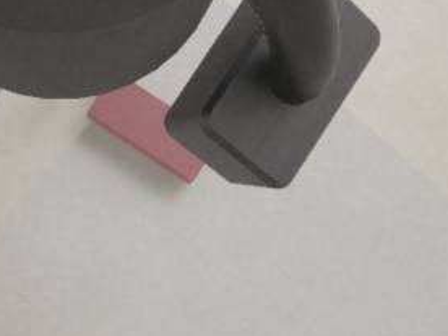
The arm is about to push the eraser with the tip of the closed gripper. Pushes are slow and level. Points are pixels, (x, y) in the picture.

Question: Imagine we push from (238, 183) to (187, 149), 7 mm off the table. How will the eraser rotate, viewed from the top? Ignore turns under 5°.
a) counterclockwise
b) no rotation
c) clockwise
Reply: b
